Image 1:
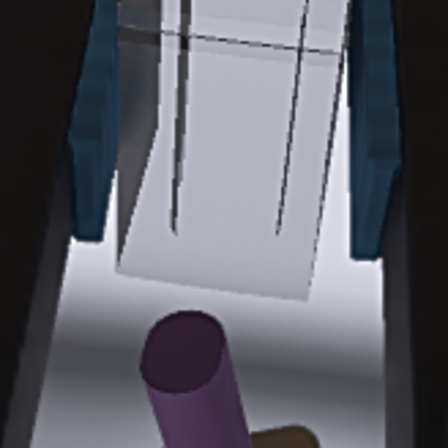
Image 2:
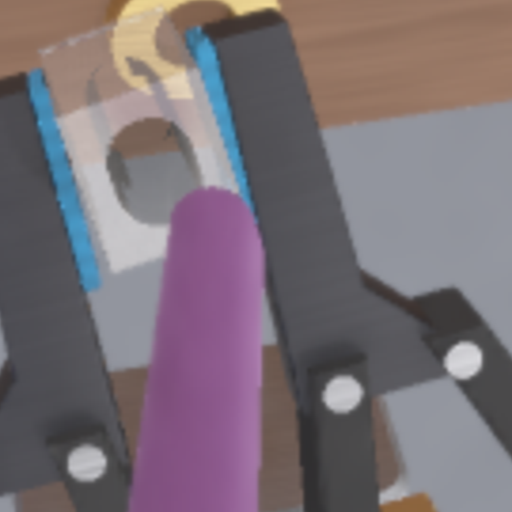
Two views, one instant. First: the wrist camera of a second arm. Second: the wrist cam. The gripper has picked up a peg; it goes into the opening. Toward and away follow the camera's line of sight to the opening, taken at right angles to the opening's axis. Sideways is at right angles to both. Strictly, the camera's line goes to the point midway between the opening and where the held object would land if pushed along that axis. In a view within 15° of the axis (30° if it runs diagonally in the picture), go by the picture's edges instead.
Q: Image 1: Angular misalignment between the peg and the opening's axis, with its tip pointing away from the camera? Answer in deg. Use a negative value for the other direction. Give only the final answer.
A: 1
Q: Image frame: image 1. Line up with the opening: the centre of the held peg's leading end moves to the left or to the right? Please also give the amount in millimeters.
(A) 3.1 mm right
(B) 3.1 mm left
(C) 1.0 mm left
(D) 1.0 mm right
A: A
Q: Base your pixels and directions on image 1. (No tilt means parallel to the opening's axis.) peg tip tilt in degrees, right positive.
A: -11
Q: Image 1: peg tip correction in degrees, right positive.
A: 11
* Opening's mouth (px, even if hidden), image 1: [227, 209]
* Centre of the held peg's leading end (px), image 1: [182, 350]
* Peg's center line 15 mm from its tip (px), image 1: [205, 432]
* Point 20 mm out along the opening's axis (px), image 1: [215, 344]
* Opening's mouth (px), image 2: [154, 172]
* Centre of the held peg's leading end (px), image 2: [216, 238]
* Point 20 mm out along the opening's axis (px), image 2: [181, 241]
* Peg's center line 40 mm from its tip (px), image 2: [198, 466]
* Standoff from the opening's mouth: 21.4 mm
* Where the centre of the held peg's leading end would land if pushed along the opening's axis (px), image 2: [183, 165]
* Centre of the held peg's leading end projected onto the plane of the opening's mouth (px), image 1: [191, 207]
